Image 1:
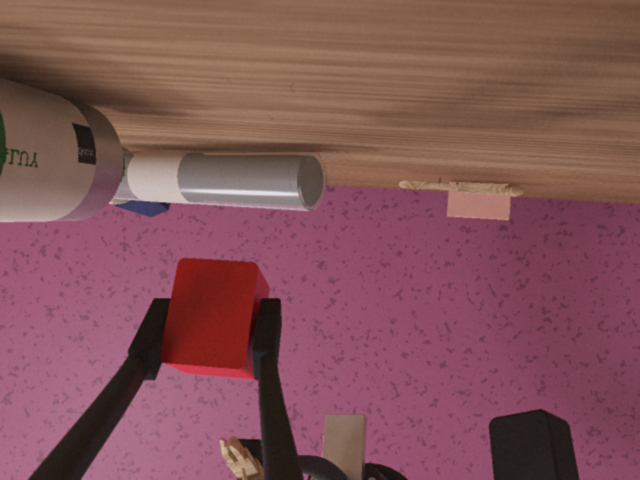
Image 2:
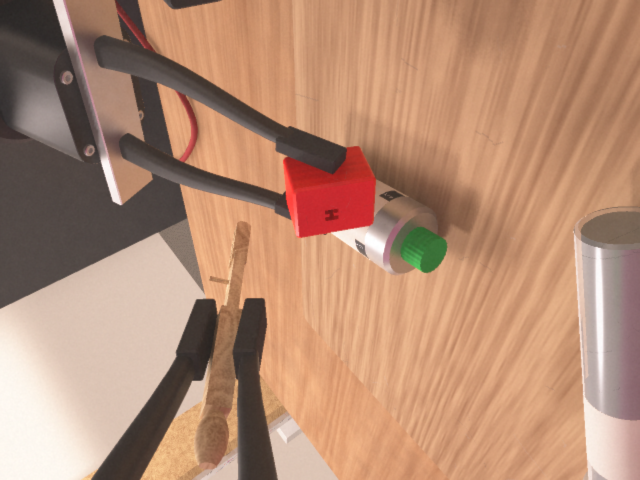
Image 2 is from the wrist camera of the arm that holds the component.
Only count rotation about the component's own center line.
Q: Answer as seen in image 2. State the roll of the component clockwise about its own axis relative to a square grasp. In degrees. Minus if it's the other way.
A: 21
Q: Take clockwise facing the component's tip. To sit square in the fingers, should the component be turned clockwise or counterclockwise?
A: Clockwise
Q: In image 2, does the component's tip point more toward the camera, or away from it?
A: Away
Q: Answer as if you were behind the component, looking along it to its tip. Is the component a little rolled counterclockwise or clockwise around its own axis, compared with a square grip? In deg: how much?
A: Clockwise, 21 degrees
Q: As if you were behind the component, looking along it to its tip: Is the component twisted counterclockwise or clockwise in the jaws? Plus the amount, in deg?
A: Clockwise, 21 degrees
